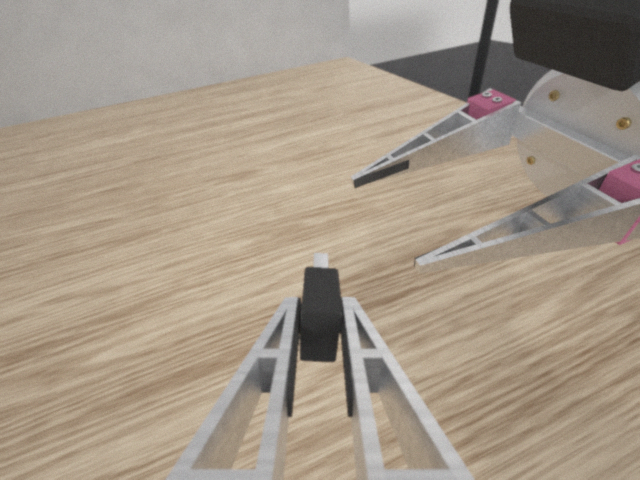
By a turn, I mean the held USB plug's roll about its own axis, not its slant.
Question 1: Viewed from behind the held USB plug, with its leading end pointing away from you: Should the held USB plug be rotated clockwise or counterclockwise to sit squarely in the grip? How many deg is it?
counterclockwise, 4°
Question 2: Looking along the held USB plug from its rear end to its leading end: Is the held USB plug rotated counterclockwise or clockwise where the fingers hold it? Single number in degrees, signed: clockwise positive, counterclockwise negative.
4
